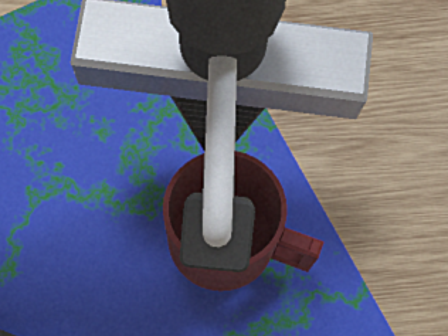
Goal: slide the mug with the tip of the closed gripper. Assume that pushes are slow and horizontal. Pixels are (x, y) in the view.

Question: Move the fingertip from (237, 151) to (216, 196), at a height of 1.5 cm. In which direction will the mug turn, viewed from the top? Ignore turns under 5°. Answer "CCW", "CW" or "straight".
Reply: CCW
